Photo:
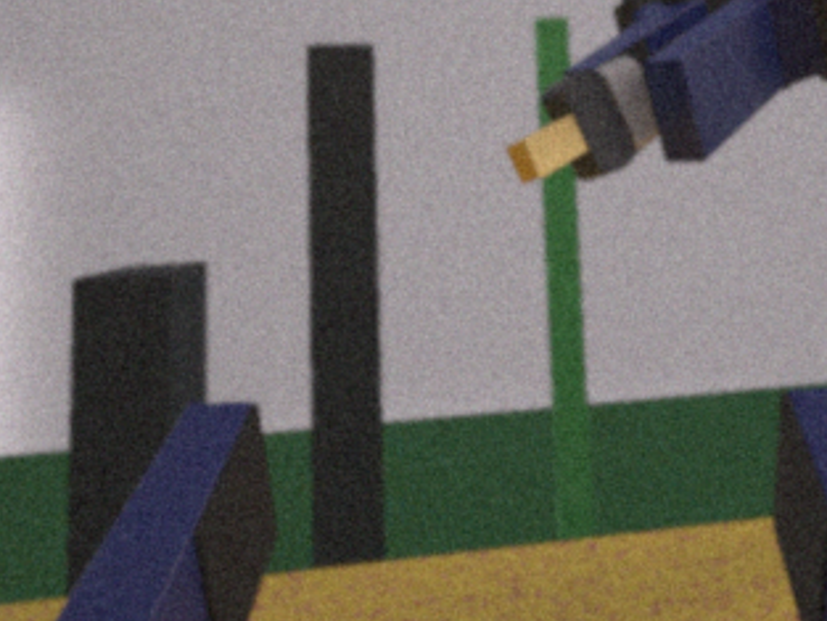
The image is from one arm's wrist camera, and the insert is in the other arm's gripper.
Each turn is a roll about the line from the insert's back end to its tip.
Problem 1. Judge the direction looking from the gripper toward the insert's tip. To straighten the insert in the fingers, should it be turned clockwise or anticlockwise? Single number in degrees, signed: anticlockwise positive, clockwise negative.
15

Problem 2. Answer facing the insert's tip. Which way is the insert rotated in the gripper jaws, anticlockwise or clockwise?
Anticlockwise

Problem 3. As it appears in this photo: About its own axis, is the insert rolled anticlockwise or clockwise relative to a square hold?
Anticlockwise

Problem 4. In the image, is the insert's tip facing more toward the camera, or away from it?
Toward
